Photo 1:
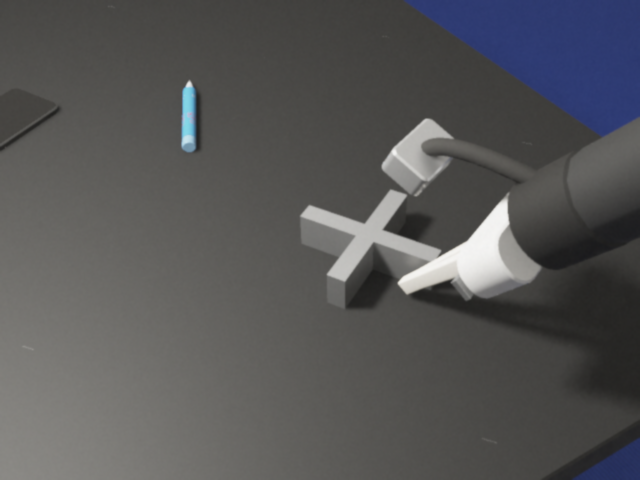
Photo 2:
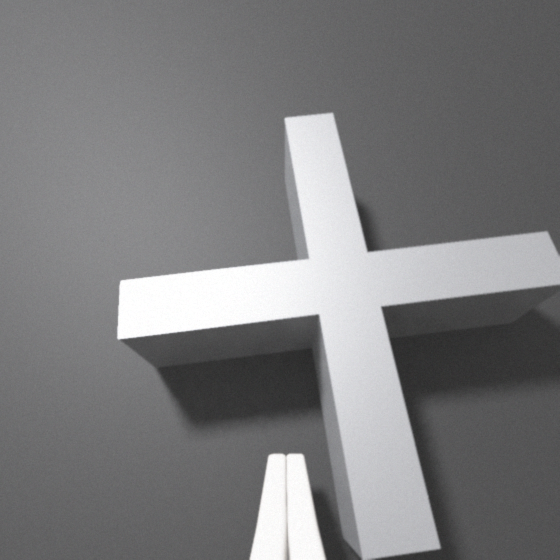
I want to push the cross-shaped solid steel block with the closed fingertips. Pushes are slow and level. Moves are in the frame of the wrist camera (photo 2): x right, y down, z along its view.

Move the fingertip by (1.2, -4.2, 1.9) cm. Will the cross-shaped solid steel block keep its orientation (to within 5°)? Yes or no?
Yes

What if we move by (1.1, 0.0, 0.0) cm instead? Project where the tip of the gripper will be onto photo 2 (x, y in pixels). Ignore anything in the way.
(322, 474)

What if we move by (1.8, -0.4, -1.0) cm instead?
(354, 476)
